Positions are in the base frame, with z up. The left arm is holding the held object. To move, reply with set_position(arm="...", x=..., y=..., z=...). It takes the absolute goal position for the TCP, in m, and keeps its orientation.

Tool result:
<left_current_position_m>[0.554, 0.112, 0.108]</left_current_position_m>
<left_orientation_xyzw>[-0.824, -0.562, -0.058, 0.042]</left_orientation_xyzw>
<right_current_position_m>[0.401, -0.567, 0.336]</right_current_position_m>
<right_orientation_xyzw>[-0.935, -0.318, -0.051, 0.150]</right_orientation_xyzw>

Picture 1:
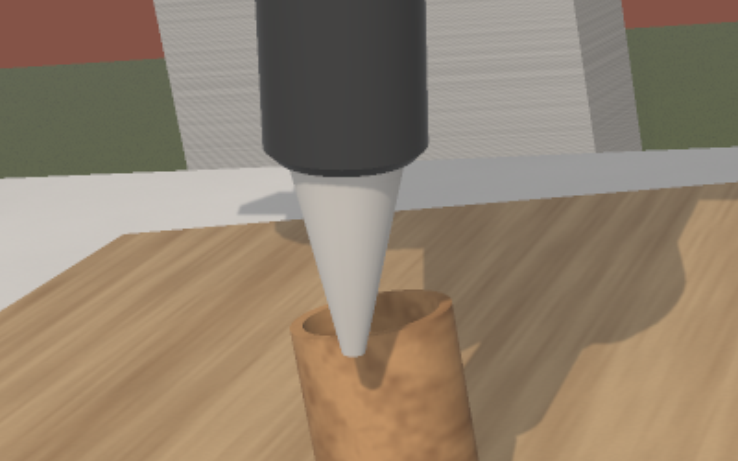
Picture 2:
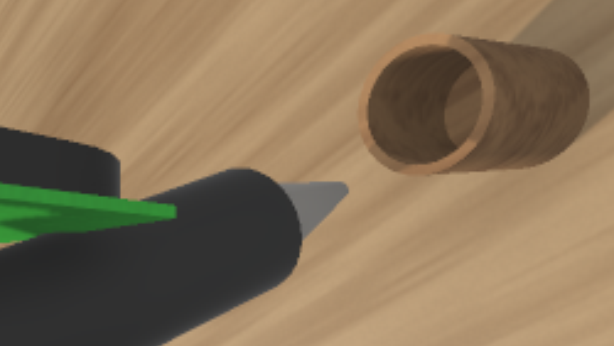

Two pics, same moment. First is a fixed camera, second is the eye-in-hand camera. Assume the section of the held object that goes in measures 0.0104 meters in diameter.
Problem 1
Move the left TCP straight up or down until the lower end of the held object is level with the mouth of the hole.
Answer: set_position(arm="left", x=0.554, y=0.112, z=0.108)
